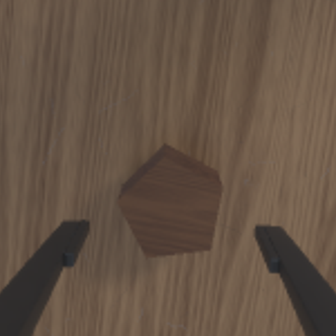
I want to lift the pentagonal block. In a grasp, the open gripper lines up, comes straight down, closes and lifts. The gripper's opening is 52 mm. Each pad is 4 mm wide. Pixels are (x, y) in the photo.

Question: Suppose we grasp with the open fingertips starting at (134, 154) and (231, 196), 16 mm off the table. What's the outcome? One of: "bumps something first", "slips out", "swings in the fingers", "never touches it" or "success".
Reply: success
